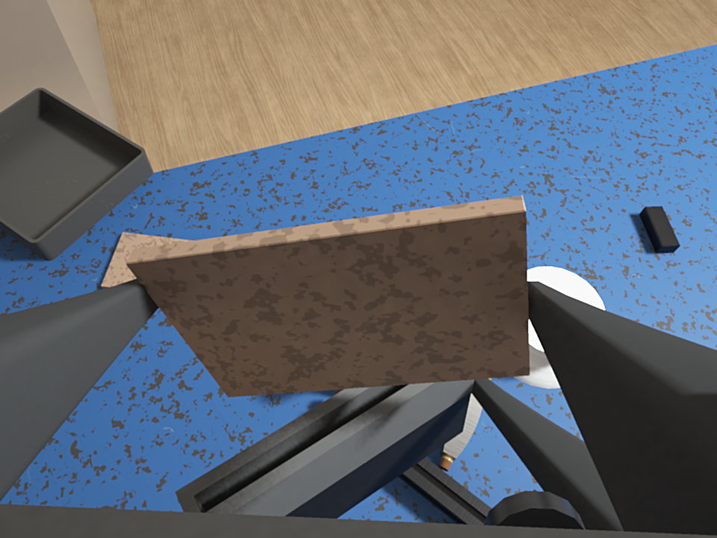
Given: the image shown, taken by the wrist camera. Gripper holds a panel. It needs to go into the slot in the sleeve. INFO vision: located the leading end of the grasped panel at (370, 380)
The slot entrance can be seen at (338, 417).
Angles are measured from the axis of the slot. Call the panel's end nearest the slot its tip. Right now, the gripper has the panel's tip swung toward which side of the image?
Right
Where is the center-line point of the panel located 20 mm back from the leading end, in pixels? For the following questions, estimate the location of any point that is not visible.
(348, 324)
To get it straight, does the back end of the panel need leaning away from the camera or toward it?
Toward the camera
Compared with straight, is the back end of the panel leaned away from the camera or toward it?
Away from the camera
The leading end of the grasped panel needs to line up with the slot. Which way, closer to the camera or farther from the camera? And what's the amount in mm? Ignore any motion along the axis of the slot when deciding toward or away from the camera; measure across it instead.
4.2 mm closer
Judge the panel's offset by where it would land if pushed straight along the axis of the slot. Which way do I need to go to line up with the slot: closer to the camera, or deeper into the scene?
Closer to the camera.
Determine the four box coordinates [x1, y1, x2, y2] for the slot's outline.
[193, 337, 462, 514]
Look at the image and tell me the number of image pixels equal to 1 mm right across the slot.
4.5
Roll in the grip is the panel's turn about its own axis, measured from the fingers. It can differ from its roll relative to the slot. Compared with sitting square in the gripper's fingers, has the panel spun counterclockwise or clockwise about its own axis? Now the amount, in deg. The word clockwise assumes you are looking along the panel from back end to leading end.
0.3 degrees clockwise
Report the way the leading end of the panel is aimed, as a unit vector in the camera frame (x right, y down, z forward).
[0.23, 0.68, 0.70]
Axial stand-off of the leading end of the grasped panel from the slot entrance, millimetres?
7.2 mm
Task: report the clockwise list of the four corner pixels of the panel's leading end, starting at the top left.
(231, 383), (527, 360), (529, 376), (228, 397)
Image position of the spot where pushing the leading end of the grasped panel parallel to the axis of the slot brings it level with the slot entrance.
(371, 395)
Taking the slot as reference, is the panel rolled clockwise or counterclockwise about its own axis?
clockwise
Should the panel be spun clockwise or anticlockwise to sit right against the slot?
anticlockwise
